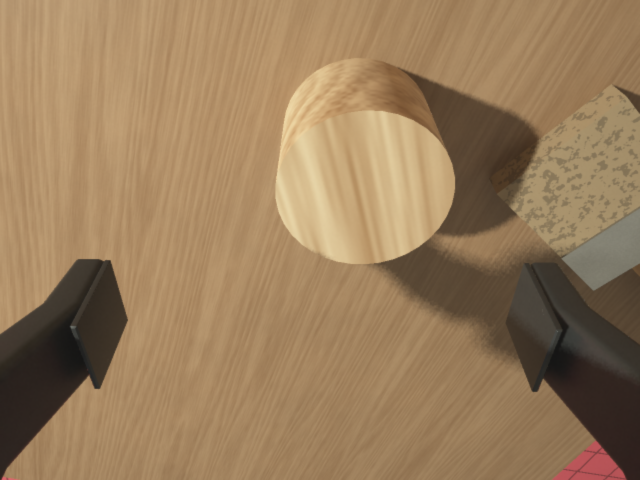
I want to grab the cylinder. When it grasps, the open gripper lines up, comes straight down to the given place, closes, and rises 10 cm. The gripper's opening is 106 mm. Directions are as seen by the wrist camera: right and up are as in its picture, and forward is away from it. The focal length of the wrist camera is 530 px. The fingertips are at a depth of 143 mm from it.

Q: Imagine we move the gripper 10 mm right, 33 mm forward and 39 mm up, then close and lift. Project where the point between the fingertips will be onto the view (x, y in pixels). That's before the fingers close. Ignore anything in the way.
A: (346, 165)

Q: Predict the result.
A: It's held firmly, and lifts cleanly.

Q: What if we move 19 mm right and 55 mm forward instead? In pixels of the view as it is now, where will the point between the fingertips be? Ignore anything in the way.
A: (367, 277)

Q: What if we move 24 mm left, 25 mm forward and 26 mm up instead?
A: (242, 202)
